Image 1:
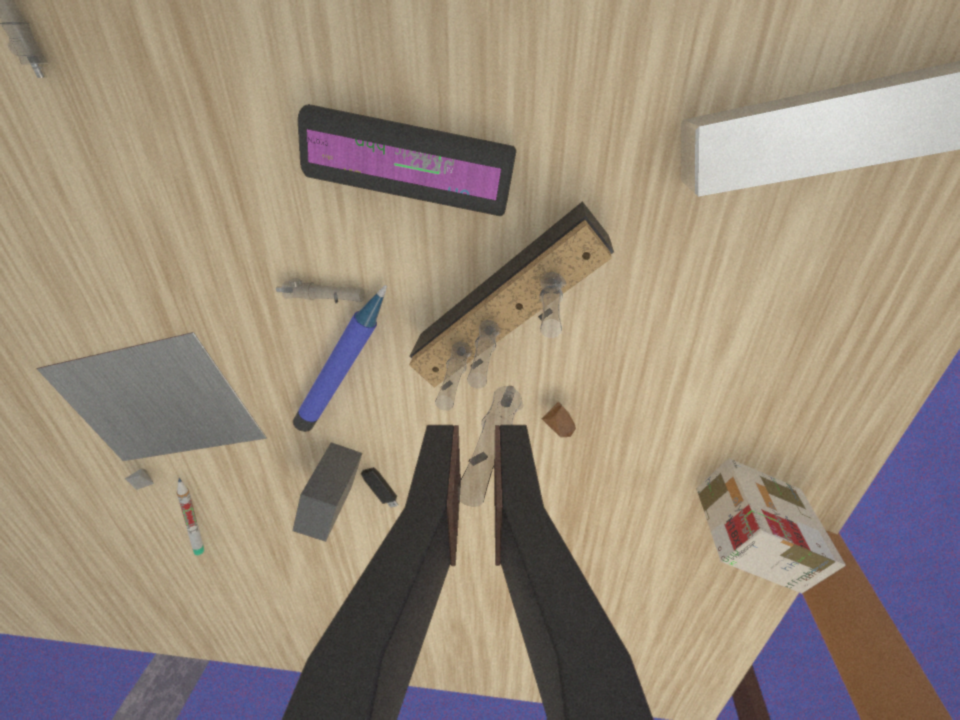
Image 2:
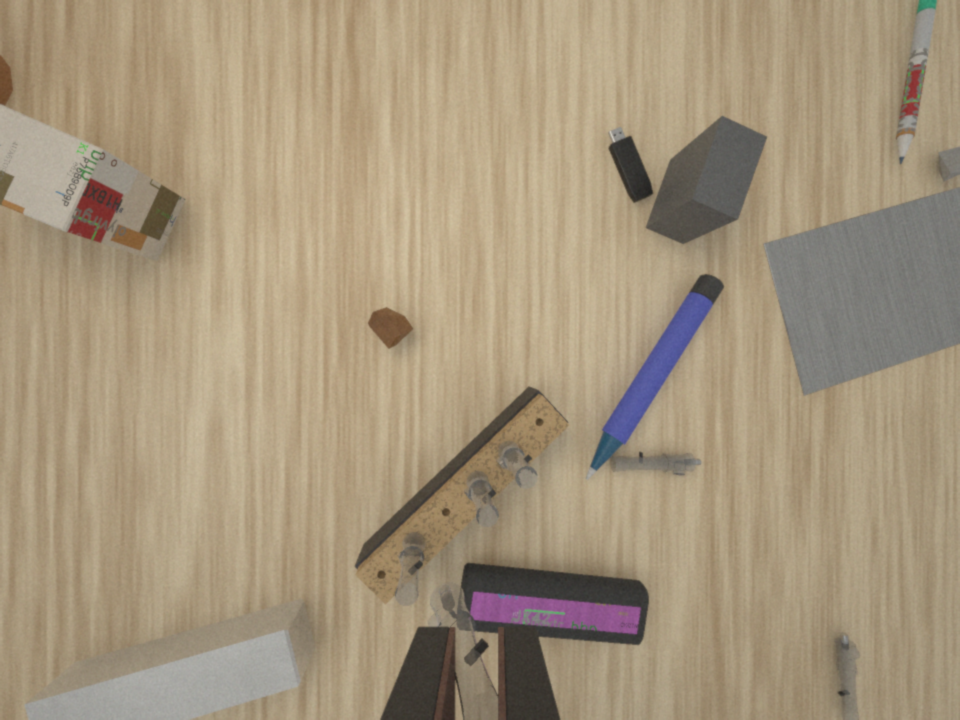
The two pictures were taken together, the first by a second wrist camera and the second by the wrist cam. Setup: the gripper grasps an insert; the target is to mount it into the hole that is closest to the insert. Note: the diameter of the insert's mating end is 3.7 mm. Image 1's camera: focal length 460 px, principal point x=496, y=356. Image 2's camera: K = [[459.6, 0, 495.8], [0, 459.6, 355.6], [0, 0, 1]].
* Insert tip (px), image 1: x=511, y=389
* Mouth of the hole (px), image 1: x=519, y=306
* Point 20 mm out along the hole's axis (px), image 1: x=516, y=326
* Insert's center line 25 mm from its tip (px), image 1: x=493, y=434
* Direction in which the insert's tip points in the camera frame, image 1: [0.25, -0.51, 0.82]
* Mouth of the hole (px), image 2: x=446, y=512
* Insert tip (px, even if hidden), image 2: x=444, y=590
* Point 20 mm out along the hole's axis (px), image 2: x=446, y=528
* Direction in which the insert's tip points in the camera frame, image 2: [-0.27, -0.01, 0.96]
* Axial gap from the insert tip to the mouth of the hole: 69.3 mm
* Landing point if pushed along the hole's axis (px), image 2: x=443, y=513
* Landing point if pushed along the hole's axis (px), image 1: x=521, y=305
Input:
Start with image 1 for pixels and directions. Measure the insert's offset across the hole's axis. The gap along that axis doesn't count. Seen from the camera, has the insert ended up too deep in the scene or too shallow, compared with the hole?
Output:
Too shallow
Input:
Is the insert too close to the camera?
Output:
Yes.
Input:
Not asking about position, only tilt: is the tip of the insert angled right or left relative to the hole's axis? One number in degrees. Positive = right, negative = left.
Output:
9
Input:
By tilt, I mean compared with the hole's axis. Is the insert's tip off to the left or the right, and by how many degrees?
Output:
The right, 9°
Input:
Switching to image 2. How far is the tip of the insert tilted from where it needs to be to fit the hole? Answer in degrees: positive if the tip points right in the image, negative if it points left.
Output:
-9°
